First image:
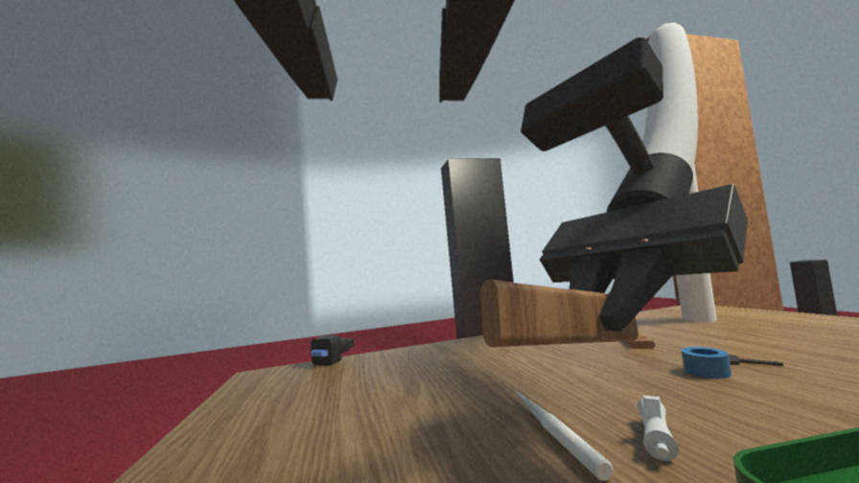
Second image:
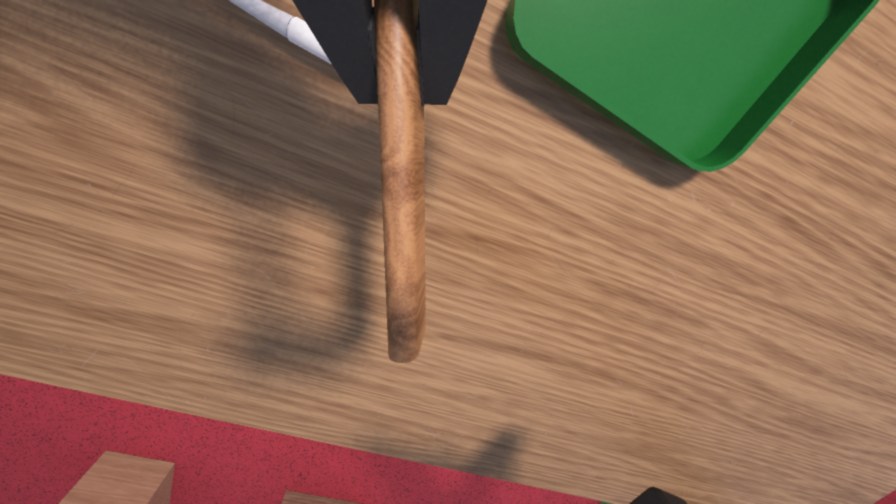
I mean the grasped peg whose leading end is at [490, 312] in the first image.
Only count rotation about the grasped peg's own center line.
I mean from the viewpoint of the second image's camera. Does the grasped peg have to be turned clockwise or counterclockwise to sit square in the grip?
Counterclockwise
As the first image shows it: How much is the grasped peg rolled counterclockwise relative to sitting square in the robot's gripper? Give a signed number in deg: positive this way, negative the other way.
4
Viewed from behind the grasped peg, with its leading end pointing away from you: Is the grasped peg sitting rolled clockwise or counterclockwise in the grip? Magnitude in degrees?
Clockwise, 4°
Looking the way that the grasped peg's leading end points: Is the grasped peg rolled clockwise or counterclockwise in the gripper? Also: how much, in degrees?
Clockwise, 4°
